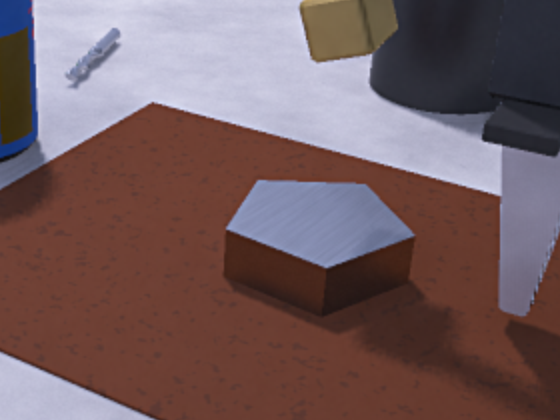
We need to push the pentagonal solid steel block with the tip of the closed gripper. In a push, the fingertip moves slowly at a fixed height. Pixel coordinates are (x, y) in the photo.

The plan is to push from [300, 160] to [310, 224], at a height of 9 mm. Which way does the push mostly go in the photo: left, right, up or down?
down

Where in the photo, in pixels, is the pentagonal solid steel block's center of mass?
[315, 241]

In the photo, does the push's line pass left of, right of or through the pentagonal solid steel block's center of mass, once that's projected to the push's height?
Through it

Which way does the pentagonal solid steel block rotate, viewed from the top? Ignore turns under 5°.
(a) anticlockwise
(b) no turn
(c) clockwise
b
